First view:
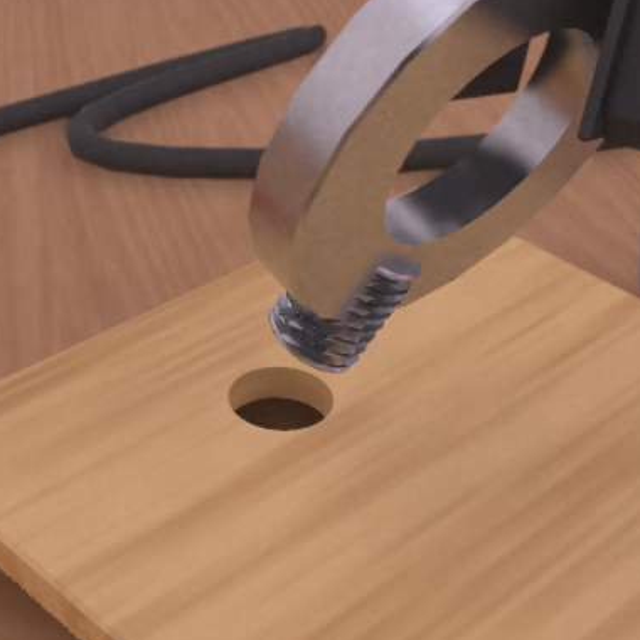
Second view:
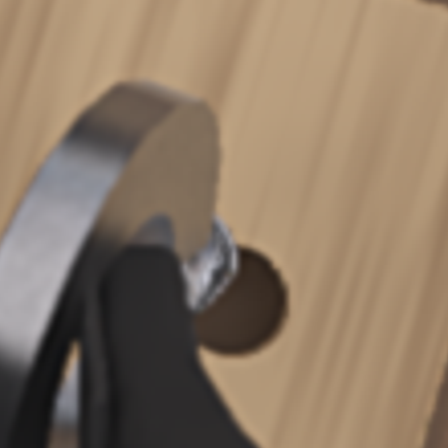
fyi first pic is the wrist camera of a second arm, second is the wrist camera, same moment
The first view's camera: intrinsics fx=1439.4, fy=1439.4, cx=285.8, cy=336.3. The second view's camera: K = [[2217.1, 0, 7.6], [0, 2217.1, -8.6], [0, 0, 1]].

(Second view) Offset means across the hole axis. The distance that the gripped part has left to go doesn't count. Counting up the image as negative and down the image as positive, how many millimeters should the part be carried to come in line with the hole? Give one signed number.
+5 mm

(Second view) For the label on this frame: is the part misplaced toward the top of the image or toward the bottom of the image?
Top

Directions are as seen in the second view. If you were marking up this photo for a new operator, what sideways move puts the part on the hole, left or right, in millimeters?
Right, 4 mm

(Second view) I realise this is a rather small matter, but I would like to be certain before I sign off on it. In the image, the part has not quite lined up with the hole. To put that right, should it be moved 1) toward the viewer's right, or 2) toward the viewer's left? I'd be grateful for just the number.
1

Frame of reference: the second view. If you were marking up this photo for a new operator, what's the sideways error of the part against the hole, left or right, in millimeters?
Left, 4 mm

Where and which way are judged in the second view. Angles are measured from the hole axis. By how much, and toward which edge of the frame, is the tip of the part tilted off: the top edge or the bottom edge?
13° toward the top edge

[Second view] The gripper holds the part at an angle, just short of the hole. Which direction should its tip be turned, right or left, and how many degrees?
Left, 24 degrees

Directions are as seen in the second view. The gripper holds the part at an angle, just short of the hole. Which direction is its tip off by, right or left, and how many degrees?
Right, 24 degrees
